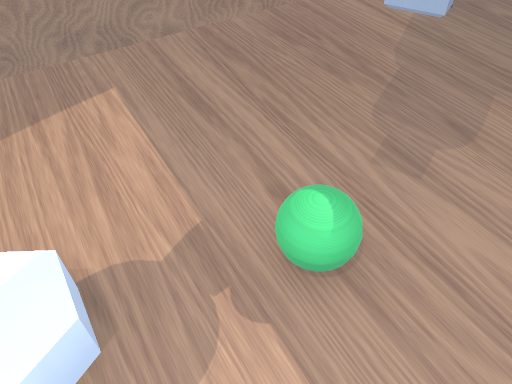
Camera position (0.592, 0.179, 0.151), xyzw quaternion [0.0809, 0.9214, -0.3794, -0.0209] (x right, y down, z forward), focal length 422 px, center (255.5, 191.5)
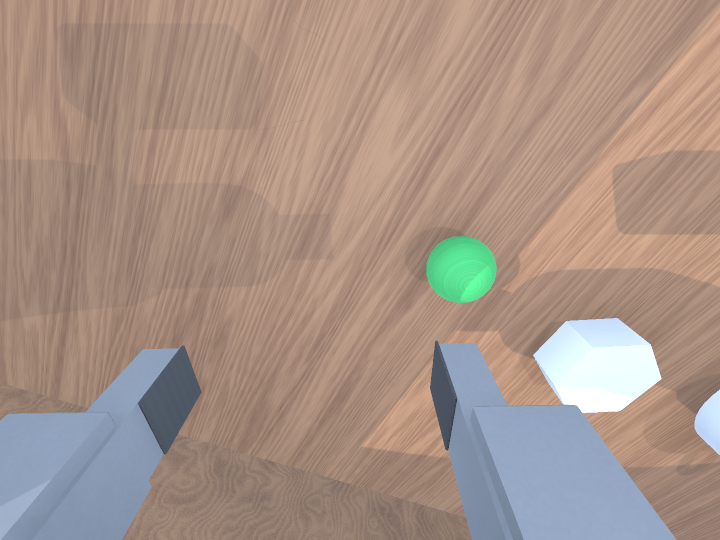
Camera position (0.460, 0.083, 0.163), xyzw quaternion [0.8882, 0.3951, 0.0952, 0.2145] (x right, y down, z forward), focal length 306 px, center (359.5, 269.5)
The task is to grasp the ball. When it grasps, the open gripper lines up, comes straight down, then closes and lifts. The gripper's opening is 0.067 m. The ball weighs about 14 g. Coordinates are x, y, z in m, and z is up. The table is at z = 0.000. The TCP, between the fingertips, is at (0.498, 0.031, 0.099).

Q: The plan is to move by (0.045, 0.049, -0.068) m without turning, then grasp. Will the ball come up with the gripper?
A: No

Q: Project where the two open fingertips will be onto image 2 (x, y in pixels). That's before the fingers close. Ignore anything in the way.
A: (402, 264) and (542, 261)

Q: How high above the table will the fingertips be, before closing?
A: 0.031 m

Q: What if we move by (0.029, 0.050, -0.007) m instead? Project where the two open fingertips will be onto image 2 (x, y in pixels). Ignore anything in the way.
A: (396, 321) and (635, 317)

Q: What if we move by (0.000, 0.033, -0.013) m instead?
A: (281, 279) and (517, 274)
